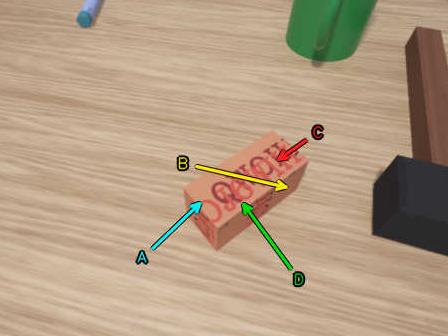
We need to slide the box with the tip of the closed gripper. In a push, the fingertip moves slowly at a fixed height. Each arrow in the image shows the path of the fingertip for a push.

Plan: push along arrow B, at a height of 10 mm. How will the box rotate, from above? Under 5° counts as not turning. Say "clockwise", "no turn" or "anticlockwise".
clockwise
